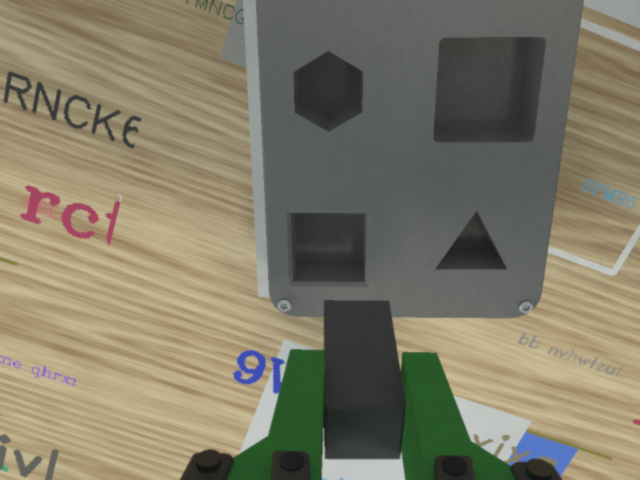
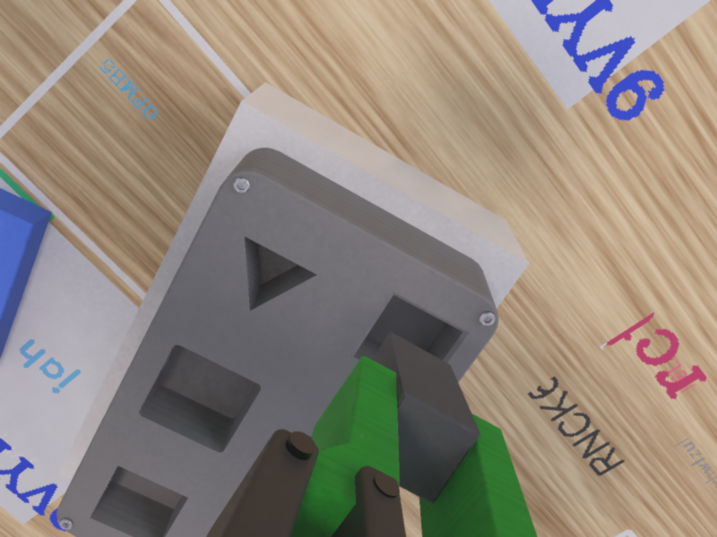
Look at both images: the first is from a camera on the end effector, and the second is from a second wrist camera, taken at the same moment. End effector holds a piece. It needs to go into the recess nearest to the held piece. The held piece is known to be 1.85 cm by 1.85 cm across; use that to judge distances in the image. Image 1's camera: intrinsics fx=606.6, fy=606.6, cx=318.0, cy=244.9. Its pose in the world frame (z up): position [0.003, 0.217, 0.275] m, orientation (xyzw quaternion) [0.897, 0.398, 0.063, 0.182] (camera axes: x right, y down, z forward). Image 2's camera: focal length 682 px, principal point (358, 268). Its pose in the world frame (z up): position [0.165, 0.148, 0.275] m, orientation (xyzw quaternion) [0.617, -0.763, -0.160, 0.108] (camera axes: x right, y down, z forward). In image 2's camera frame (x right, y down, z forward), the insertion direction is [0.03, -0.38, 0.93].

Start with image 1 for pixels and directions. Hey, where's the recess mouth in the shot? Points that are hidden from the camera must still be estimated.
(328, 249)
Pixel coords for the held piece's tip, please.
(355, 324)
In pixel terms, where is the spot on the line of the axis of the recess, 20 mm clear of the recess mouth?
(327, 274)
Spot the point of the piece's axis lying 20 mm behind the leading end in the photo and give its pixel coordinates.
(359, 372)
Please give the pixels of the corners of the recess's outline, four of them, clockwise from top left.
(290, 214), (366, 214), (365, 283), (292, 283)
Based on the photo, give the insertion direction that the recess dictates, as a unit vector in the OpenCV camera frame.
[0.03, -0.38, 0.93]
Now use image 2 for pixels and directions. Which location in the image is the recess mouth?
(407, 346)
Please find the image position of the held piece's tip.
(401, 376)
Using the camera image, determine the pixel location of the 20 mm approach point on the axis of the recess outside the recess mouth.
(410, 379)
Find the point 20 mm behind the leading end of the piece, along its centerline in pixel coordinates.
(409, 408)
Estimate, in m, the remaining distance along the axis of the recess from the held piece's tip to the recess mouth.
0.037 m
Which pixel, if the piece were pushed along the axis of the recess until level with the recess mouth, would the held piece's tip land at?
(398, 314)
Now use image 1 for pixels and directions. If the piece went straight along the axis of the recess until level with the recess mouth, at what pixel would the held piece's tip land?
(352, 271)
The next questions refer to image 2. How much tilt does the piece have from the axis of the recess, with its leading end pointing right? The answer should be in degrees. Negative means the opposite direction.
-4
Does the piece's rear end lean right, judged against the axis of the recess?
yes
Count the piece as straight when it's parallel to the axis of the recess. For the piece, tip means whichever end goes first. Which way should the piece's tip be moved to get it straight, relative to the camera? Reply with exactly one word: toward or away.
toward
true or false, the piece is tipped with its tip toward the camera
false
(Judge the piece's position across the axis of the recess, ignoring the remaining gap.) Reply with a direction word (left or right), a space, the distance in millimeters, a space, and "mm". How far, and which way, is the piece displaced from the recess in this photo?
left 2 mm
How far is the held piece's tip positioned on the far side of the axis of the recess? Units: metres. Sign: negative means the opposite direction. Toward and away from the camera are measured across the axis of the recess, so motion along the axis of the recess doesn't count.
-0.011
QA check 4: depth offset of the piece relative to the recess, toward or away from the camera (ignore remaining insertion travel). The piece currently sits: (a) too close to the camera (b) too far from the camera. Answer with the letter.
a
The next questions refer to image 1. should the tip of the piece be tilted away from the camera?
yes
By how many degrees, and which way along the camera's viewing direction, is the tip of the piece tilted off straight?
10° toward the camera
